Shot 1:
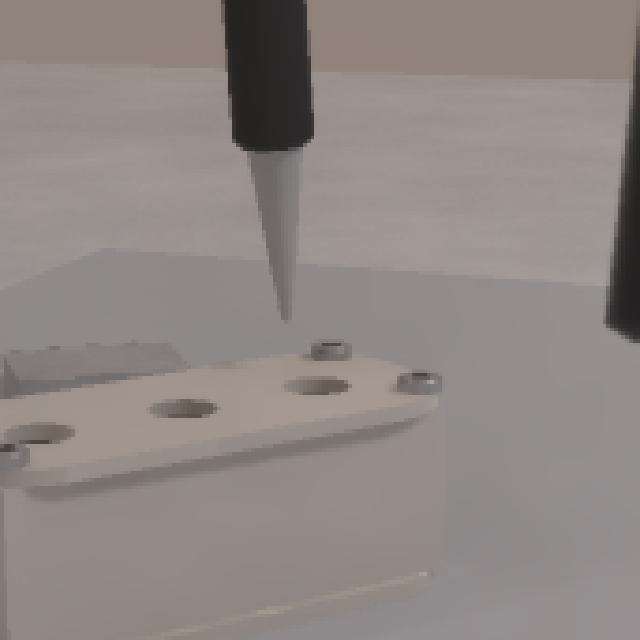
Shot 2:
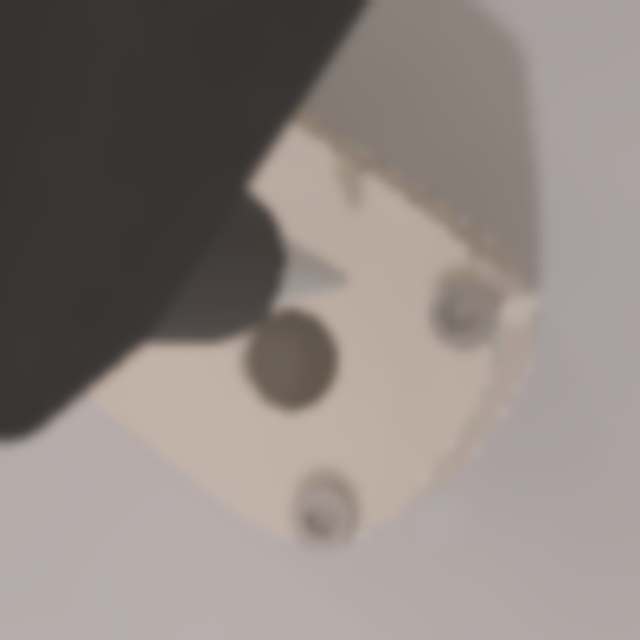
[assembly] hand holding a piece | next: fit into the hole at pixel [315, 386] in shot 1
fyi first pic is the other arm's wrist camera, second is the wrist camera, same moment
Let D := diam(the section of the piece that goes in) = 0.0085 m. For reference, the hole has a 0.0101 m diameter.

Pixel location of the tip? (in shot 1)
x=287, y=319

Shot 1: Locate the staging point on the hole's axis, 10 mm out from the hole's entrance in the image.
x=315, y=319

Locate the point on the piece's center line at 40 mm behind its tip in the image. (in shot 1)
x=267, y=52

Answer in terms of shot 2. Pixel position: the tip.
x=339, y=279

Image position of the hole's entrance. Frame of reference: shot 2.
x=289, y=359

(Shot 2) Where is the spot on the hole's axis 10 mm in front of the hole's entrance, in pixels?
x=256, y=363

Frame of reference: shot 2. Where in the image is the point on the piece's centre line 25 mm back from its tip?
x=223, y=262

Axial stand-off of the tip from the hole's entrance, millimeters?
7.8 mm

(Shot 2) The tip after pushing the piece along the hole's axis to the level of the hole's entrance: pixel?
x=361, y=281

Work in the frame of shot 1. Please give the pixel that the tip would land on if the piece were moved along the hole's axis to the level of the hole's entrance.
x=287, y=370

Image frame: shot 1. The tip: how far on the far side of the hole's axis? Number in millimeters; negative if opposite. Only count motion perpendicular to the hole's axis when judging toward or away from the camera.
9.5

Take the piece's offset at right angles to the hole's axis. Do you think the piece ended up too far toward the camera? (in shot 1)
No

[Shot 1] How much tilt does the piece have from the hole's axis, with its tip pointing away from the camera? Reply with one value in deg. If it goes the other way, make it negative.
3

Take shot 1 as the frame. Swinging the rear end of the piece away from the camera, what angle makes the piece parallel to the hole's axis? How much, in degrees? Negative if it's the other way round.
3

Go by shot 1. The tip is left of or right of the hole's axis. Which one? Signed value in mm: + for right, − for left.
-4.2

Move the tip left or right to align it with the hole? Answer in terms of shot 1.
Right
